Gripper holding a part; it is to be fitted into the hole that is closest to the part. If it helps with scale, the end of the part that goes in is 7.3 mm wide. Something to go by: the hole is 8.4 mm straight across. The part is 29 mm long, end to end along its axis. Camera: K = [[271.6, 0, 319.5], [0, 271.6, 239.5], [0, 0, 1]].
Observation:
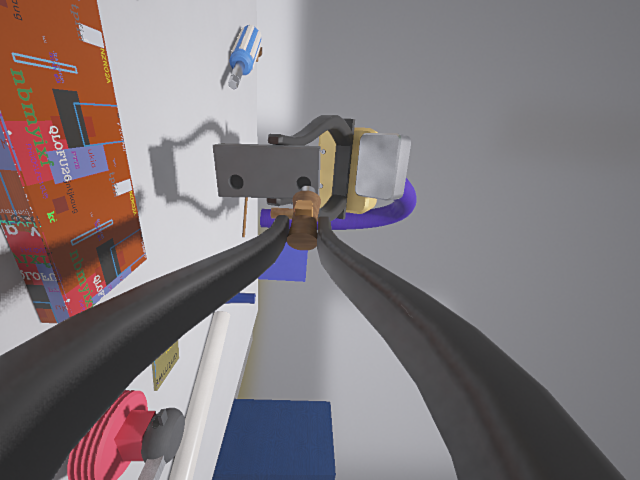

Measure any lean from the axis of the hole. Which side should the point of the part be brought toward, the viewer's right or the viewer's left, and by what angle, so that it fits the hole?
The viewer's left, 3.8°
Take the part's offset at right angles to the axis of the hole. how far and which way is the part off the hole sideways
3 mm right
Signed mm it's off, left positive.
-3 mm
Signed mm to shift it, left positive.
3 mm
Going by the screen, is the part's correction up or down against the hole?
The correction is down on the screen.
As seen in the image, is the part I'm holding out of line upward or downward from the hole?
upward
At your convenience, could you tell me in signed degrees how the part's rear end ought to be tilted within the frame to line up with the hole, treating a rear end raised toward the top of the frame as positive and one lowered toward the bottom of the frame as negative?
+33.3°
